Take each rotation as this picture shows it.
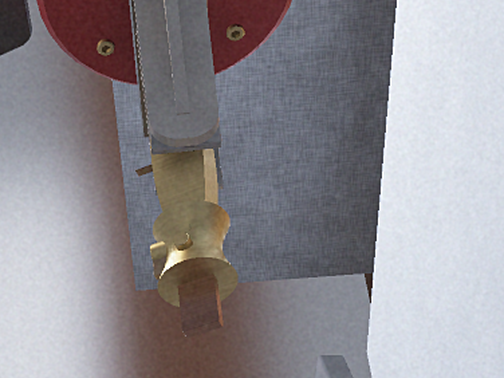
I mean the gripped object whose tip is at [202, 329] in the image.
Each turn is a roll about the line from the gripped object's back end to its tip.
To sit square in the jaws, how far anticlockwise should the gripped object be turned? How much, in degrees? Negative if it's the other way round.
-19.7
